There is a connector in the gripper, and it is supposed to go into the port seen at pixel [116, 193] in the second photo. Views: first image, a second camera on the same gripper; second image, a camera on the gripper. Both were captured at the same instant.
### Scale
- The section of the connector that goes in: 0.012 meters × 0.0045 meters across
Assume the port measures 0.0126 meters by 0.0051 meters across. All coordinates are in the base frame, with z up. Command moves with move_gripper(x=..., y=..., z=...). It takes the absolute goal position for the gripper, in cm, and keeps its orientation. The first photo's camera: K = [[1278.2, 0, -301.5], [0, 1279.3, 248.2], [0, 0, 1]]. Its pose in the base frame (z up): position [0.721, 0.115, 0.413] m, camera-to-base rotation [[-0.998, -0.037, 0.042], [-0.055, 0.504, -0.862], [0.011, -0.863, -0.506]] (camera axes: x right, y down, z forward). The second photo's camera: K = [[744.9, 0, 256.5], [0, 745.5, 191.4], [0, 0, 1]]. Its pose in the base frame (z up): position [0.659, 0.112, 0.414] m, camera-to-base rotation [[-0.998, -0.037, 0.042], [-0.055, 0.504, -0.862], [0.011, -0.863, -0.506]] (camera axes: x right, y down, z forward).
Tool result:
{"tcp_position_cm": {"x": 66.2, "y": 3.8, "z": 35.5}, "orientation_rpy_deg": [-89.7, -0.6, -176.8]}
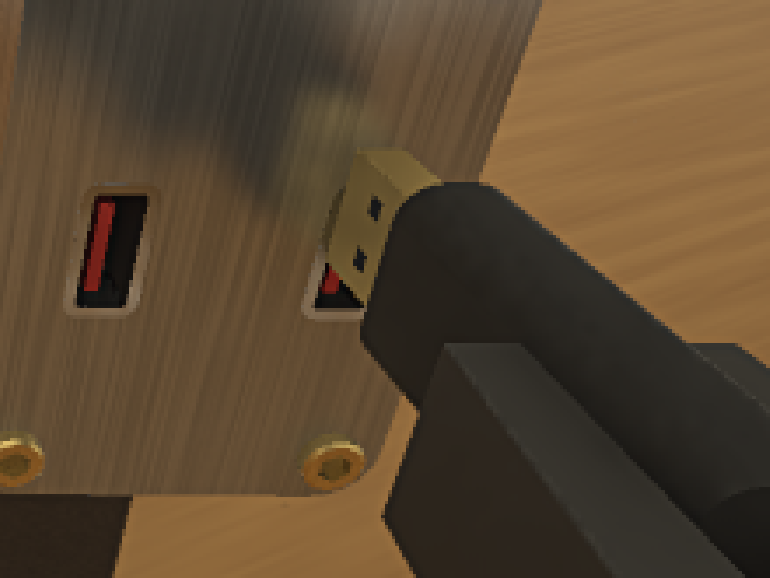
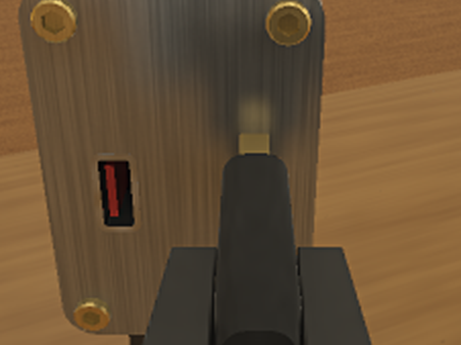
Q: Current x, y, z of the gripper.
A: {"x": 66.2, "y": 3.8, "z": 35.5}

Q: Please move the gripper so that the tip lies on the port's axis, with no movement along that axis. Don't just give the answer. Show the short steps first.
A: Now at {"x": 66.2, "y": 3.8, "z": 35.5}
Move by {"x": 2.3, "y": 0.1, "z": -0.5}
x: 66.2 + 2.3 = 68.5
y: 3.8 + 0.1 = 3.9
z: 35.5 - 0.5 = 35.0
=> move_gripper(x=68.5, y=3.9, z=35.0)

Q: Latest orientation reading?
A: [-89.7, -0.6, -176.8]
